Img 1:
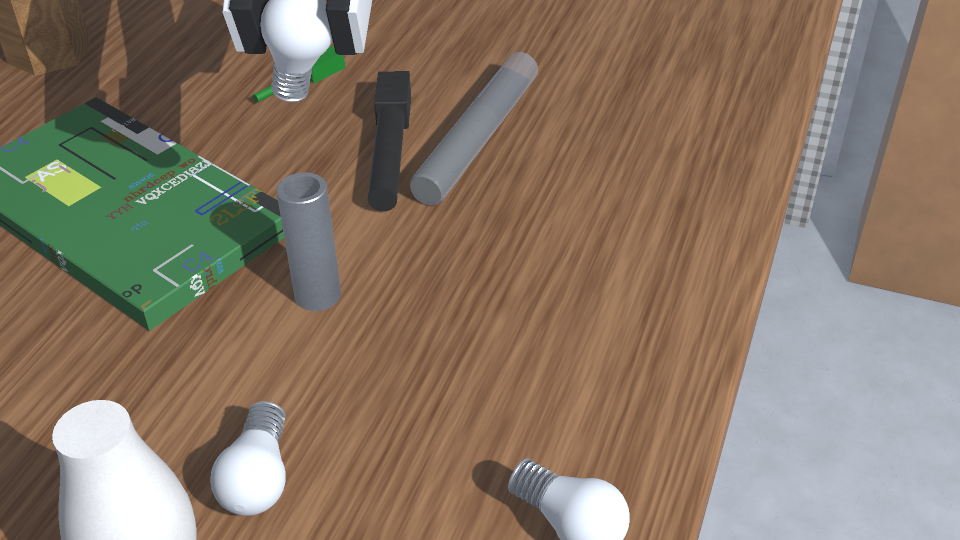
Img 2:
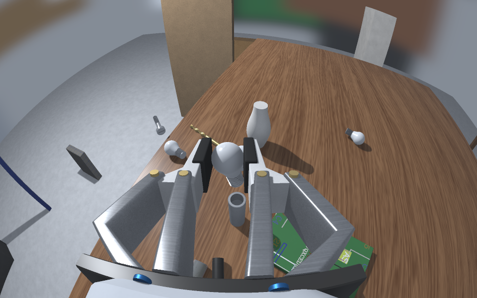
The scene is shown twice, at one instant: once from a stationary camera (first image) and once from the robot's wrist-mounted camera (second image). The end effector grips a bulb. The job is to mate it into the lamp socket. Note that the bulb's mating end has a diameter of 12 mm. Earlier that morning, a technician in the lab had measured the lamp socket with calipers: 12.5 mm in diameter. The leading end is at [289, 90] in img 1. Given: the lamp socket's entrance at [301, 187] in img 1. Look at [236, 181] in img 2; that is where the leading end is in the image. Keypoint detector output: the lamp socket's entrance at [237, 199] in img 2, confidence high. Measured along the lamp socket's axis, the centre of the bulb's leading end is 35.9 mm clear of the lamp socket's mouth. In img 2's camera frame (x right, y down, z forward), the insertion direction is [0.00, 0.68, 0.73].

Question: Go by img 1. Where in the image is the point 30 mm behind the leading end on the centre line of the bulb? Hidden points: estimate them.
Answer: [299, 13]
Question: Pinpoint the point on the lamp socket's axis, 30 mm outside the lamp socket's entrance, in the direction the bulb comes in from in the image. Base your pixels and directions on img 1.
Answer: [290, 112]
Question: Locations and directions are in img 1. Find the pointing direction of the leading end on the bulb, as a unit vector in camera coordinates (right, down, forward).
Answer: [-0.22, 0.65, 0.73]
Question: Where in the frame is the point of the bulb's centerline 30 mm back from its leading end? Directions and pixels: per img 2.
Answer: [225, 153]
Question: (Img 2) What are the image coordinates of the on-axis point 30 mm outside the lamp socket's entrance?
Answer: [236, 181]
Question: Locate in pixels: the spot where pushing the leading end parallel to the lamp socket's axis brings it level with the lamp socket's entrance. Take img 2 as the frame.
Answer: [237, 203]
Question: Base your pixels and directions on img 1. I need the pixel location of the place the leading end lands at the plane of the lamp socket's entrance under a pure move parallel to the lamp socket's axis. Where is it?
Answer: [303, 180]
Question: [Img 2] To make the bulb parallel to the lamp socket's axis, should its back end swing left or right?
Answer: right
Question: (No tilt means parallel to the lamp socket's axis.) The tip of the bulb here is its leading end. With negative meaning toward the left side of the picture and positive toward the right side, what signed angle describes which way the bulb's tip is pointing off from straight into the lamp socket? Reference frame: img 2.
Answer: +14°
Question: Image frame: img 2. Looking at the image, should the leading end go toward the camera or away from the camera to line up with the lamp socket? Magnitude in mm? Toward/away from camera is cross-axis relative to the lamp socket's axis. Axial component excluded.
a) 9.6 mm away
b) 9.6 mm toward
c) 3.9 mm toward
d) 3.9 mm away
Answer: d
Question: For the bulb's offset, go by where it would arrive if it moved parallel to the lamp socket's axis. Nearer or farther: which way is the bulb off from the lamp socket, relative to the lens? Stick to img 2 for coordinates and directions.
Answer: Nearer
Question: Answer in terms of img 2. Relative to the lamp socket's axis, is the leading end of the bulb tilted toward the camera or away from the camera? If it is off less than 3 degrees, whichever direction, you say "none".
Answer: toward
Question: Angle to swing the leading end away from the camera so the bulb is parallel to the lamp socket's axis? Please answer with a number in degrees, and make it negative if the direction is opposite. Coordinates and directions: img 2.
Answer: 6
